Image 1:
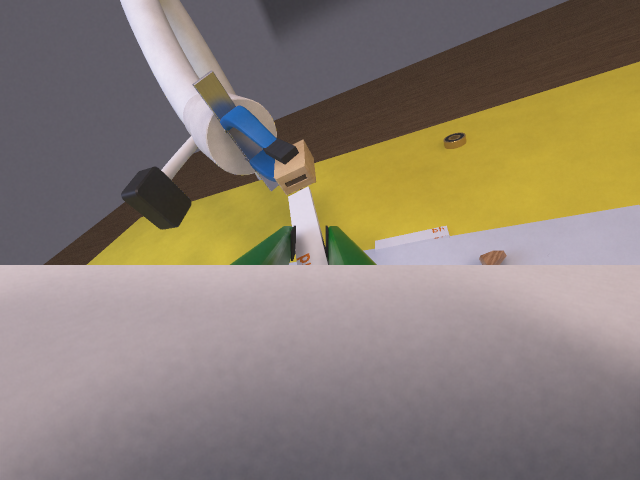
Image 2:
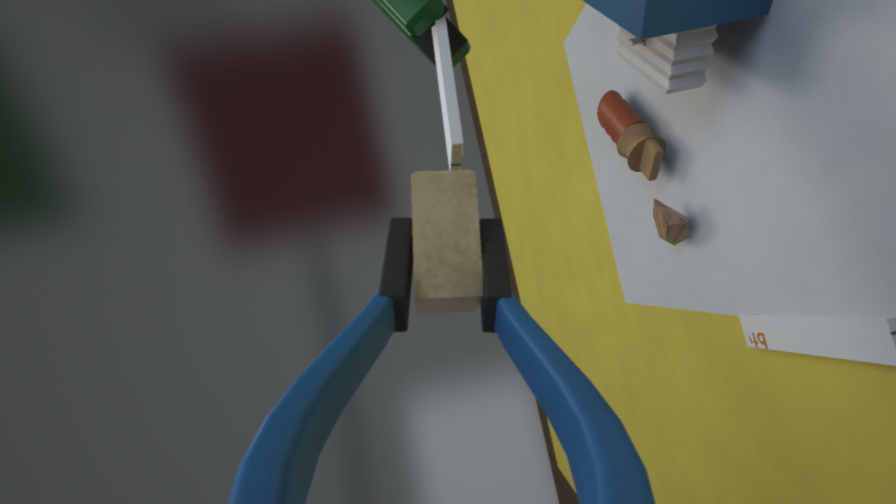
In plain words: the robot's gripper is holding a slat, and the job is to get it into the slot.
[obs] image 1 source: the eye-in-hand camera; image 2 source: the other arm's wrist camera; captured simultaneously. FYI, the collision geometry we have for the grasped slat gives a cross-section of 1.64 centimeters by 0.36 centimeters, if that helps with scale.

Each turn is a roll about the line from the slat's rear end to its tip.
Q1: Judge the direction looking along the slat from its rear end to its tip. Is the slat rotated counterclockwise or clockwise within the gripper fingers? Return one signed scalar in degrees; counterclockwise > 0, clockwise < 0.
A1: 25
